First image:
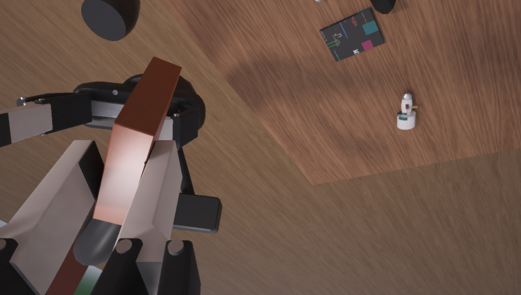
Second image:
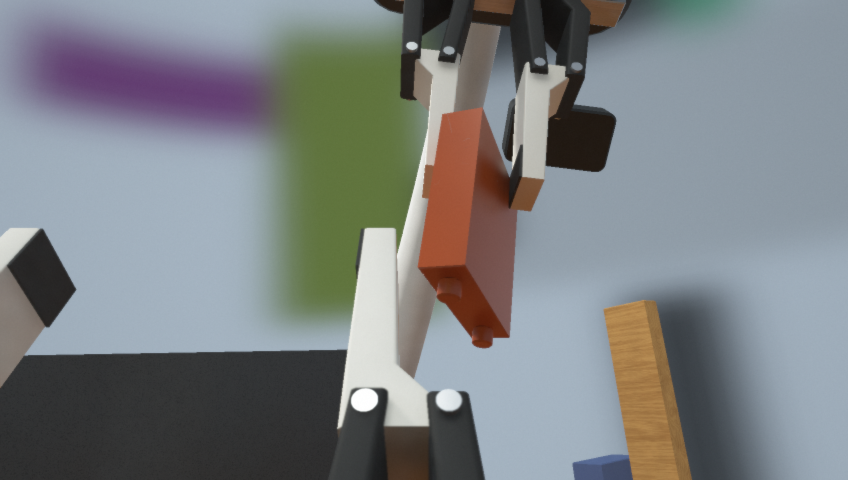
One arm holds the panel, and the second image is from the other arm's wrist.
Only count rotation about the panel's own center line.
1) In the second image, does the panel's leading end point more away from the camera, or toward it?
toward
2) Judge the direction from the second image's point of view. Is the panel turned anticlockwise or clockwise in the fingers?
anticlockwise
